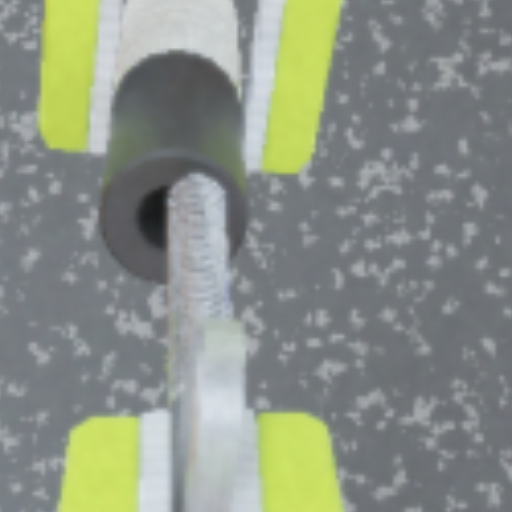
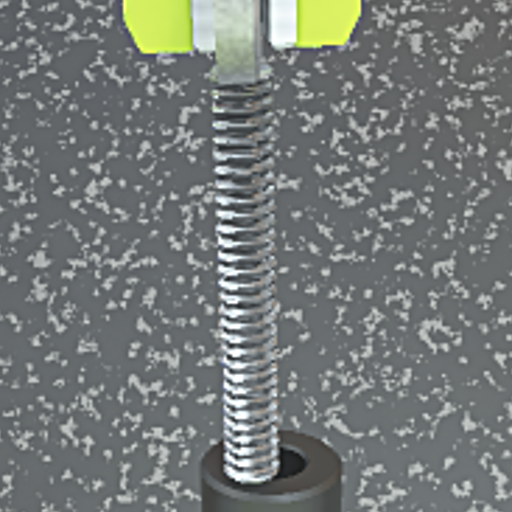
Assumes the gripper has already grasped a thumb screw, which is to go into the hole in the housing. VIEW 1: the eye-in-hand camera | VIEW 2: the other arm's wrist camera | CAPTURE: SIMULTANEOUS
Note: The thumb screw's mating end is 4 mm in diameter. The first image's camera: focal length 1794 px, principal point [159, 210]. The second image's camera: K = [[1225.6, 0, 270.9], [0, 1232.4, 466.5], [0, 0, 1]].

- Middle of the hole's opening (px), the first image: [173, 220]
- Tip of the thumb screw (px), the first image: [195, 199]
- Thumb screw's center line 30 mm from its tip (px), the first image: [202, 428]
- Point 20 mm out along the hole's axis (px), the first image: [168, 361]
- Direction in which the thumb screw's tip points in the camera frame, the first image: [0.01, -0.42, 0.91]
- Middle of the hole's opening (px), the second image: [271, 460]
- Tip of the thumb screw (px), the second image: [251, 471]
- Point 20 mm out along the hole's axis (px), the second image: [271, 193]
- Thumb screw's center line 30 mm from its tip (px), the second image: [240, 36]
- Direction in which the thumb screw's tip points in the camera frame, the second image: [0.02, 0.87, 0.49]
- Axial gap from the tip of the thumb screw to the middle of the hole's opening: 0 mm
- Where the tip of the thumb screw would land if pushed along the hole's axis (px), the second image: [251, 473]
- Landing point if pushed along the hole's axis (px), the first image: [195, 198]
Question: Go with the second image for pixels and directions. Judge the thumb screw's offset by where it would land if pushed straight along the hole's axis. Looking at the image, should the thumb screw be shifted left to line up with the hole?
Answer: No
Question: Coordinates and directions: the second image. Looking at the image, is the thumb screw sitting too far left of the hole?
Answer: Yes
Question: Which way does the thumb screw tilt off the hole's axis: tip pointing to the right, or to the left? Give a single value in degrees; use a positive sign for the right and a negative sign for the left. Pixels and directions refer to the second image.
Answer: 1
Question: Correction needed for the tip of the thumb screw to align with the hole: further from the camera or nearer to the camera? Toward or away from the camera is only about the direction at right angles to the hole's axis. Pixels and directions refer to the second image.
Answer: Further
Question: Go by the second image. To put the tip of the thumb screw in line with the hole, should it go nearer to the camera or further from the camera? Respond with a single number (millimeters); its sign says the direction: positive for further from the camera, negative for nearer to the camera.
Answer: 2
